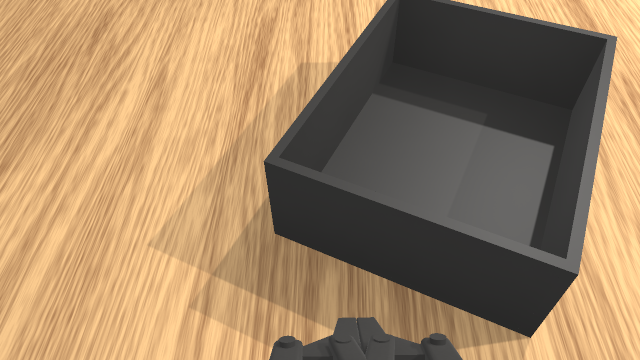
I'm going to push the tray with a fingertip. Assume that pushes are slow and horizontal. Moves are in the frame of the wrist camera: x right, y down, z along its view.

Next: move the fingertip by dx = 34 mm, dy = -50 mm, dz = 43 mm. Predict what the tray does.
It slides along with almost no turn.

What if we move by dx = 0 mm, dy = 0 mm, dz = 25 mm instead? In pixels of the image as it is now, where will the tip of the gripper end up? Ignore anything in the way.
(351, 317)
